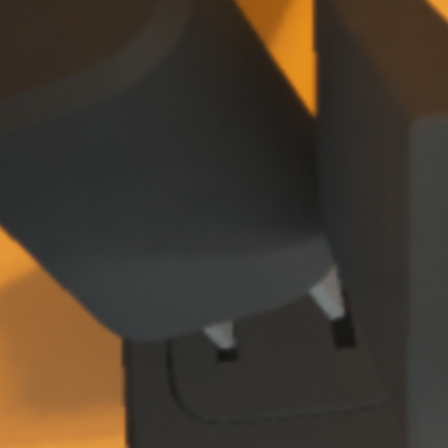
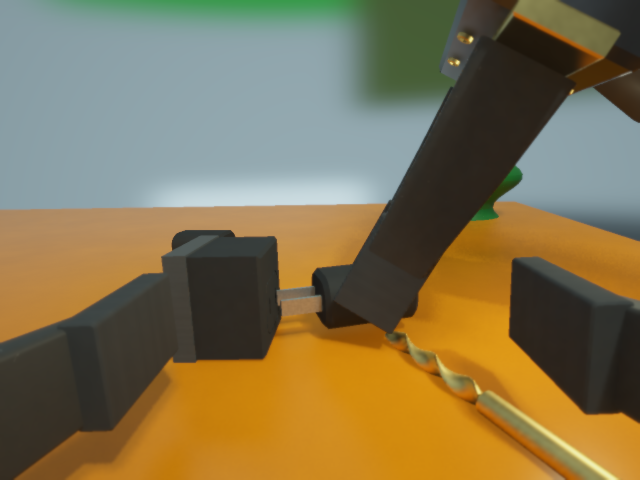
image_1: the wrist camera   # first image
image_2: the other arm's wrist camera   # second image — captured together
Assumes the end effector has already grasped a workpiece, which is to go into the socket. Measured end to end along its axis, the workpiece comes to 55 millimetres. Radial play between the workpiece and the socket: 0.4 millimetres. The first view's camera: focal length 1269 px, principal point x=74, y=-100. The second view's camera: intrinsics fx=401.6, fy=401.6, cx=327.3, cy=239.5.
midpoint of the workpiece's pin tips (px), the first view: x=279, y=307
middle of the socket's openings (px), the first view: x=282, y=325
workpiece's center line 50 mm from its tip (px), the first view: x=57, y=44
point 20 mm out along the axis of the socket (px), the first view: x=263, y=222
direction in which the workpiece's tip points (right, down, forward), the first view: [0.48, 0.65, 0.59]
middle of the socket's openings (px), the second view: x=272, y=300
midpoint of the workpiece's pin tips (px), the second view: x=278, y=302
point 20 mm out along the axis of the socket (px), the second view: x=322, y=300
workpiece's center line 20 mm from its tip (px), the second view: x=326, y=296
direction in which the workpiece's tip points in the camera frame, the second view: [-0.97, 0.09, -0.24]
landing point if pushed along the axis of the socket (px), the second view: x=273, y=303
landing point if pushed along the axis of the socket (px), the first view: x=281, y=317

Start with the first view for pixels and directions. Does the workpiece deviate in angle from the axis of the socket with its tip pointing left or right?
right

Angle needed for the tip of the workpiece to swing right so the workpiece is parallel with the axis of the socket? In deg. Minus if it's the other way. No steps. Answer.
-17.0

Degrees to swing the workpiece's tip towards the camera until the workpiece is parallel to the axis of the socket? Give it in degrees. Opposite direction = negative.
0.0

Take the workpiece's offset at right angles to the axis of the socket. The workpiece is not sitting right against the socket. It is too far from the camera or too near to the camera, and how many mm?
Too far from the camera, by 0.9 mm.

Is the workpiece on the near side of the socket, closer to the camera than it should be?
No
